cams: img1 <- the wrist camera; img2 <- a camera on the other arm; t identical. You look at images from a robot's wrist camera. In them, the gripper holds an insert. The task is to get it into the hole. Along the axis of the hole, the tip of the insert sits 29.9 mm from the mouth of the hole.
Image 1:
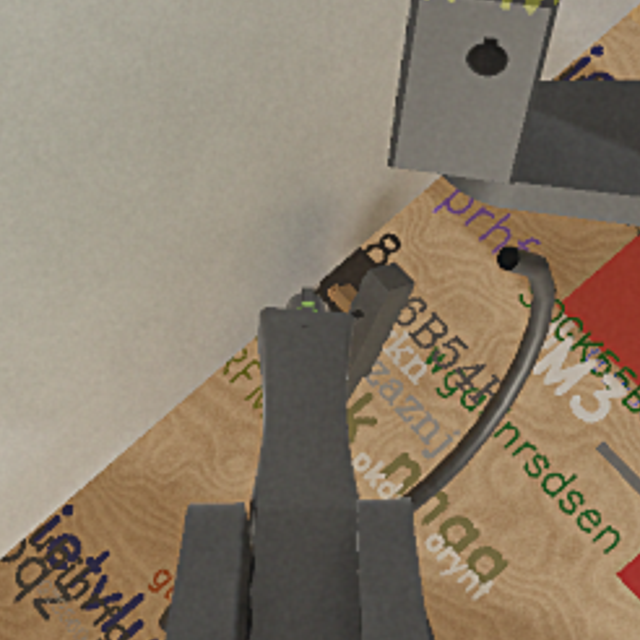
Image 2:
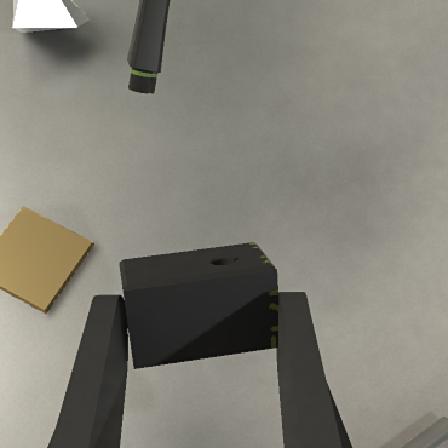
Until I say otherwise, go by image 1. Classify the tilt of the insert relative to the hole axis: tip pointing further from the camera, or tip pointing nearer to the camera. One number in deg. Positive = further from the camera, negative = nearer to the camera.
+16

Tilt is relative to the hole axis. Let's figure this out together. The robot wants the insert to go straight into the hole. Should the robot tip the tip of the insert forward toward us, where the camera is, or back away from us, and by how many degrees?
Forward toward us, 16 degrees.

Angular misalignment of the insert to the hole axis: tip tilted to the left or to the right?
Left

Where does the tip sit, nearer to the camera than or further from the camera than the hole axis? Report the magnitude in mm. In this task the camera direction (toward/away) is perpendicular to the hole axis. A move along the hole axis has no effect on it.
10.2 mm further

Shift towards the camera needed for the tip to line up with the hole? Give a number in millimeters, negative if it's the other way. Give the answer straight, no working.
+10.2

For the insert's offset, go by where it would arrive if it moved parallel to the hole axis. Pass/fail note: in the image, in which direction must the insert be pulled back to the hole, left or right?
Right

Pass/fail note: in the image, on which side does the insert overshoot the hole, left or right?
Left
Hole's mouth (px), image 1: (487, 59)
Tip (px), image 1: (305, 308)
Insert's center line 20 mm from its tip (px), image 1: (304, 424)
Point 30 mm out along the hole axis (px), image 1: (470, 261)
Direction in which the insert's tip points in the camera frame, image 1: [-0.01, -0.65, 0.76]
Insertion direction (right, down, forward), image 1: [0.11, -0.83, 0.55]
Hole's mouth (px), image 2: (222, 260)
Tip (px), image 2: (139, 90)
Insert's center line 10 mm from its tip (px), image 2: (148, 35)
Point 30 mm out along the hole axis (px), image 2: (208, 92)
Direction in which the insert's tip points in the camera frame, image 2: [-0.21, 0.89, 0.41]
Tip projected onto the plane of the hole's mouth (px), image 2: (156, 243)
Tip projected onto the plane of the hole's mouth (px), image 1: (337, 112)

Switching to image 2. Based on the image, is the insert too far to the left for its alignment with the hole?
Yes

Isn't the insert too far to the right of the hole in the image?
No
